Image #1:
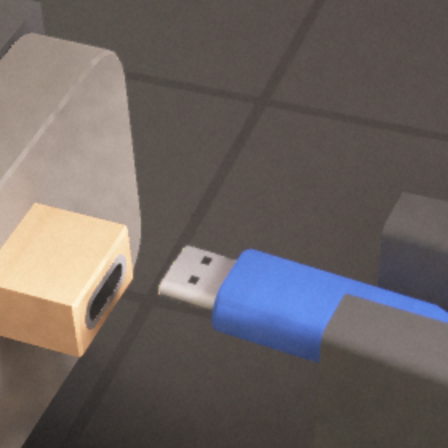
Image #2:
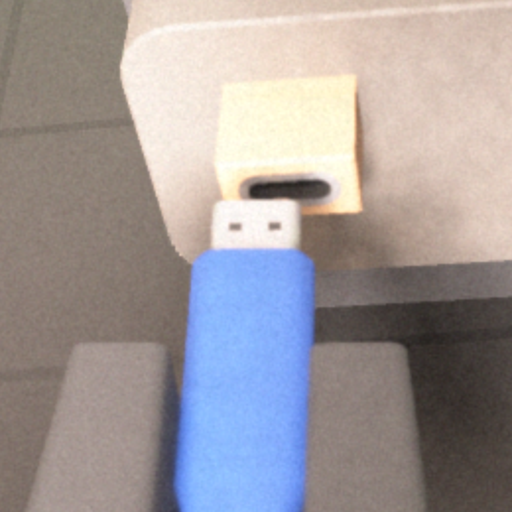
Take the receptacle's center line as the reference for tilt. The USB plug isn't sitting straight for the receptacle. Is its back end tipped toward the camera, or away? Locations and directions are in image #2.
Away
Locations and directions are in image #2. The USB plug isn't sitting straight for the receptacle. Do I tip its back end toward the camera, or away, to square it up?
Toward
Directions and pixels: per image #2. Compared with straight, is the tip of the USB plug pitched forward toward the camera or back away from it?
The tip is pitched forward toward the camera.
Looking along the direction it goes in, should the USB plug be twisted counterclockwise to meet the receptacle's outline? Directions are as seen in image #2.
Yes.
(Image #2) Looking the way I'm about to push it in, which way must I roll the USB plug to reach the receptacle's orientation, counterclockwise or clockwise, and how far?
Counterclockwise, 5°.
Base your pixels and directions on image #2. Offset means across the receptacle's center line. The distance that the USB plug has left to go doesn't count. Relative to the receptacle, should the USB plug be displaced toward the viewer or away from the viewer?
Away from the viewer
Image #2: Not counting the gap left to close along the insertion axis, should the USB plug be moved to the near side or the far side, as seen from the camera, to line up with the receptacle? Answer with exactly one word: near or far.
far
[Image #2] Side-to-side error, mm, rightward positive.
-3 mm
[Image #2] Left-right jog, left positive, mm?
-3 mm
